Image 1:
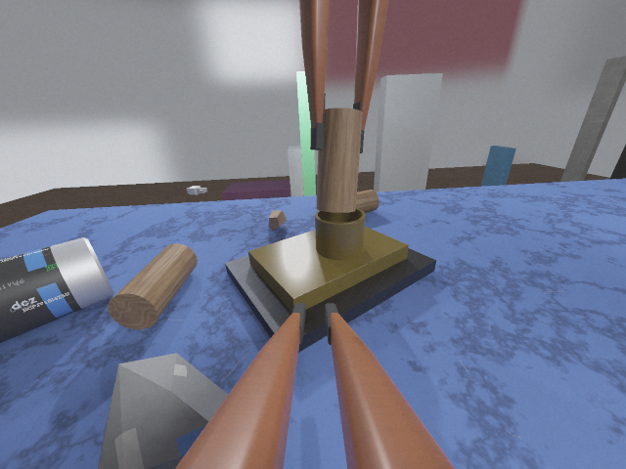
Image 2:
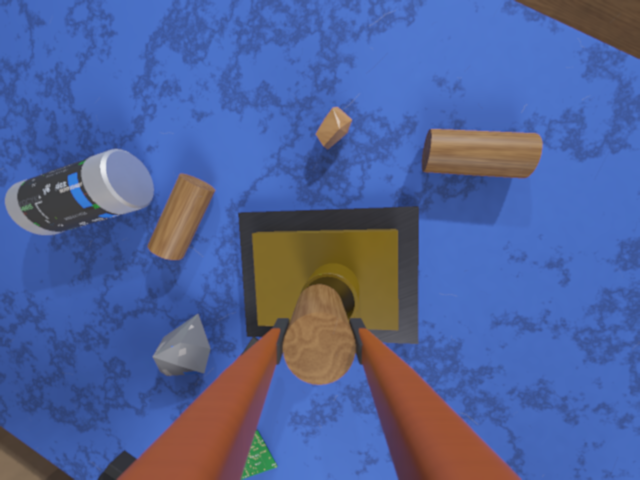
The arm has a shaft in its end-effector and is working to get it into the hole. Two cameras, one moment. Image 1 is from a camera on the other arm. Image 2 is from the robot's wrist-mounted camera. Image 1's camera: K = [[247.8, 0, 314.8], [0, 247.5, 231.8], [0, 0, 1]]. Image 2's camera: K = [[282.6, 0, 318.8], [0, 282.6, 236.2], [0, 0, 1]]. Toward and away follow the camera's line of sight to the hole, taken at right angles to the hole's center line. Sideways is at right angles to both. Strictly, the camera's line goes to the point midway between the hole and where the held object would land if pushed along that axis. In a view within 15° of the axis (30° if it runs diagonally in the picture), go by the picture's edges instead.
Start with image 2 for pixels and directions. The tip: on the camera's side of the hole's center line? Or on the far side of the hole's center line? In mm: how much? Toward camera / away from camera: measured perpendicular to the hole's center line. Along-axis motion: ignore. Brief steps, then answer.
Image 2: tip at [319, 307], hole at [328, 302]
Image 1: tip at [335, 209], hole at [339, 213]
Let g be the gap along the axis, d the offset away from image 2's camera, and s the offset to the right in image 2
s ≈ -4.4 mm
In image 2 it looks 5.4 mm out along the axis: 0.36 g + 0.93 d + 0.03 s = 5.4
In image 1 it looks 3.6 mm out along the axis: 0.93 g - 0.34 d + 0.1 s = 3.6
Solving: g = 5.7 mm, d = 3.7 mm
Answer: 3.7 mm to the far side

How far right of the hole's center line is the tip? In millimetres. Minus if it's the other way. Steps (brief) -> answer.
Tip at [319, 307], hole at [328, 302]
Gap along the axis ≈ 5.7 mm
Pushed straight in, it lands at [320, 304]
Its miss has a component of 6.5 px left
Scale that way ≈ 1.48 px/mm
Offset = 6.5 / 1.48 = 4.4 mm
Answer: -4.4

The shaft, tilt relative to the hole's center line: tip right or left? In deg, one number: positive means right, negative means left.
-6

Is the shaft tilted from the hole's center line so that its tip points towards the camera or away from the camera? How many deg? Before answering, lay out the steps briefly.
Tip at [319, 307]
50 mm back along its center line: [319, 333]
If it were straight, that would be at [302, 344]
The difference has a component of 16.2 px towards the camera
At about 1.9 px/mm, that's 16.2 / 1.9 = 8.5 mm
Its back end leans asin(8.5 / 50) = 10° that way, so its tip points away from the camera
Answer: 10 degrees away
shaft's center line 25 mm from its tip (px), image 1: [337, 176]
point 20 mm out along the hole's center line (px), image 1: [339, 189]
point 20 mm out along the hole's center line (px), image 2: [324, 313]
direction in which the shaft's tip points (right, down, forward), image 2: [0.00, 0.00, 1.00]
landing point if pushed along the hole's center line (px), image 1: [335, 216]
